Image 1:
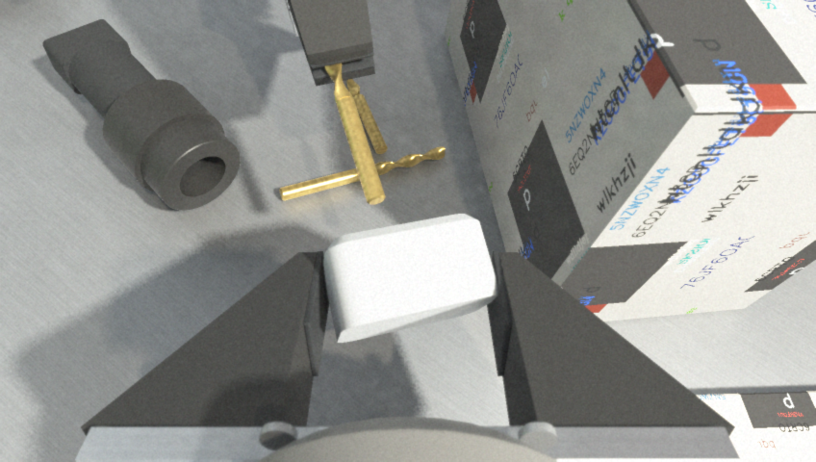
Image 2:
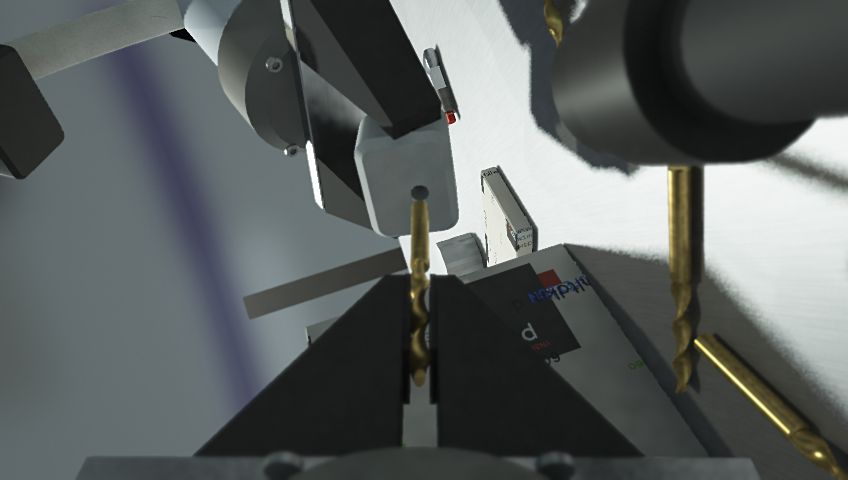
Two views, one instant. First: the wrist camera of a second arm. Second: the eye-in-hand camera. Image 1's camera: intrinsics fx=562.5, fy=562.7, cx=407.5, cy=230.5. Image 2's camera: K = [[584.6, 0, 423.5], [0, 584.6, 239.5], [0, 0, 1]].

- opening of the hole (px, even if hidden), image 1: (399, 242)
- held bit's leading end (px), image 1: (376, 201)
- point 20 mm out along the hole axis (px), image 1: (379, 161)
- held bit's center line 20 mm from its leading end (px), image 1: (352, 125)
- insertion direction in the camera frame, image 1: [0.24, 0.94, -0.26]
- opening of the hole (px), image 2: (419, 193)
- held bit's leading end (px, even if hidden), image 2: (420, 206)
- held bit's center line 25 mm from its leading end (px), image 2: (419, 262)
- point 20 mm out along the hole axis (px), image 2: (419, 236)
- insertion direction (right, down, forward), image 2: [0.00, -0.60, 0.80]
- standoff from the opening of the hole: 10.6 mm
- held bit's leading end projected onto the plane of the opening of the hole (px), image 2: (420, 185)
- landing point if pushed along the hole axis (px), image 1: (387, 244)

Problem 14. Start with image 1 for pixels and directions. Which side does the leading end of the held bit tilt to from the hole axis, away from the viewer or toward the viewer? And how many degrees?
0°

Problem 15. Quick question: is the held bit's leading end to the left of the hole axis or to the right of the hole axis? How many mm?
2.7 mm left

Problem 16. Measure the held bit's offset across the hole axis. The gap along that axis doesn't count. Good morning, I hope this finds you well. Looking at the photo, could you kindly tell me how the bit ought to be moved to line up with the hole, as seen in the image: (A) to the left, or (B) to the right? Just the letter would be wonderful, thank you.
B

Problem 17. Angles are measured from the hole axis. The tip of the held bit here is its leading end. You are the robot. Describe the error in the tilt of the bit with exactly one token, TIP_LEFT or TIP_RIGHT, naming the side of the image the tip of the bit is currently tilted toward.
TIP_RIGHT

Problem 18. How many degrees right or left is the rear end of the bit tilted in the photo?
4° left.

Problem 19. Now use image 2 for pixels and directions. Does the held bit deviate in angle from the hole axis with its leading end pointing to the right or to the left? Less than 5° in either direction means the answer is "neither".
neither

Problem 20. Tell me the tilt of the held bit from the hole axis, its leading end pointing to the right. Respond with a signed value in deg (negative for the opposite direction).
0
